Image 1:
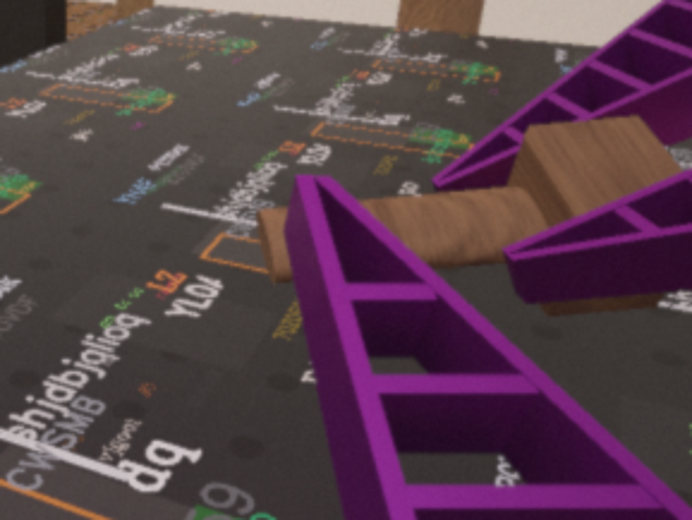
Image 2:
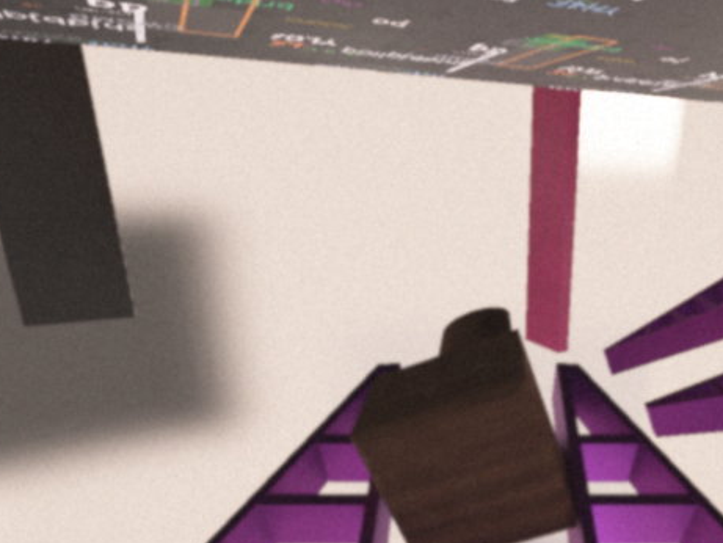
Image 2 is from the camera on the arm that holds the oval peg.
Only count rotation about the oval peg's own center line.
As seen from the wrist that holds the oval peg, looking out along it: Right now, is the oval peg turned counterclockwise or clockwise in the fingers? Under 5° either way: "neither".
counterclockwise
